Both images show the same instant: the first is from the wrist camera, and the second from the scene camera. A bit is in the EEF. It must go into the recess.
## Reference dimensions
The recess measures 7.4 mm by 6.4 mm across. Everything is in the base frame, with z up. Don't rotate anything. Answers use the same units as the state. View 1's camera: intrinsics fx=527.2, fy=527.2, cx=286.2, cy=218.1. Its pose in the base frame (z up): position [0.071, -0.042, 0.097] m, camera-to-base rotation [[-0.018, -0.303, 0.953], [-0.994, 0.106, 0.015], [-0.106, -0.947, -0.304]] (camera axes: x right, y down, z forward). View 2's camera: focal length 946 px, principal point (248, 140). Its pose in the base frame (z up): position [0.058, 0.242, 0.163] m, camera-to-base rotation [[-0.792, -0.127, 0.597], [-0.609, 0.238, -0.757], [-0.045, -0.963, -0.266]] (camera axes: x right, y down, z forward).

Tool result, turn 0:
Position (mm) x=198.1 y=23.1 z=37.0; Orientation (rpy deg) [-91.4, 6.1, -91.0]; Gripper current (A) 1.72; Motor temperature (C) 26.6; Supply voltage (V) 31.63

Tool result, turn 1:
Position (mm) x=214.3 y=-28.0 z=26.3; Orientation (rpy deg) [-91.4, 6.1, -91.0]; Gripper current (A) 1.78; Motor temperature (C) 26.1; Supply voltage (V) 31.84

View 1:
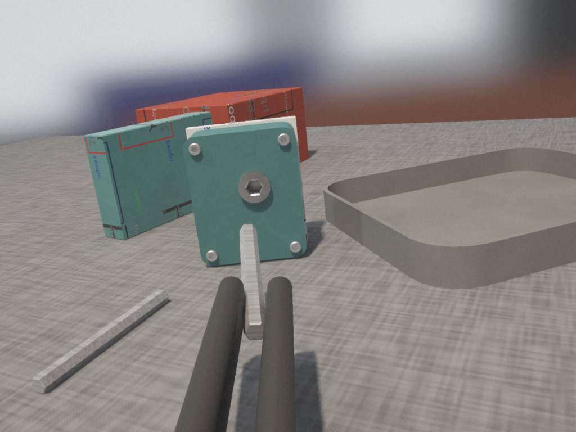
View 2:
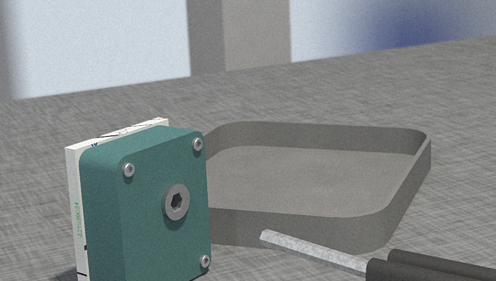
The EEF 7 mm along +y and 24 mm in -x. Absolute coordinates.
x=190.3 y=-21.0 z=26.3
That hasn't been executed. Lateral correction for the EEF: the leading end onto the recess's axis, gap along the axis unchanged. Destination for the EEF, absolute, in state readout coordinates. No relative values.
x=214.3 y=-29.3 z=32.0
